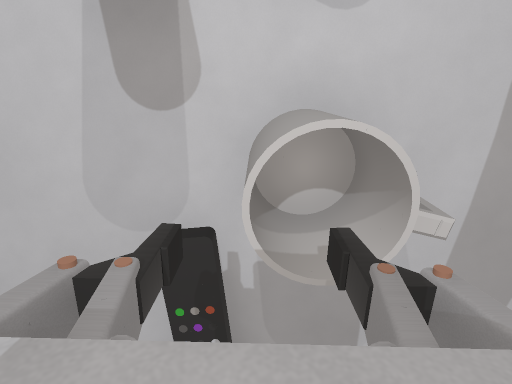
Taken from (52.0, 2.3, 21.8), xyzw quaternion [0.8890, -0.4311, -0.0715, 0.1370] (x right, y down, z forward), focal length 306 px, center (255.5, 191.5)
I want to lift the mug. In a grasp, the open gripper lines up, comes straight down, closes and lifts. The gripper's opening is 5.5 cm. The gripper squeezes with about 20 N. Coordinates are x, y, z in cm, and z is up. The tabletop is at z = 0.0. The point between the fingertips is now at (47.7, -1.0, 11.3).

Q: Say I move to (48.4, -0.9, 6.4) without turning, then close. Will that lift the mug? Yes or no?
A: Yes

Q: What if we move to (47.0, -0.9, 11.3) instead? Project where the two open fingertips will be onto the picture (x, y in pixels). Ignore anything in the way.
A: (170, 252) and (313, 256)
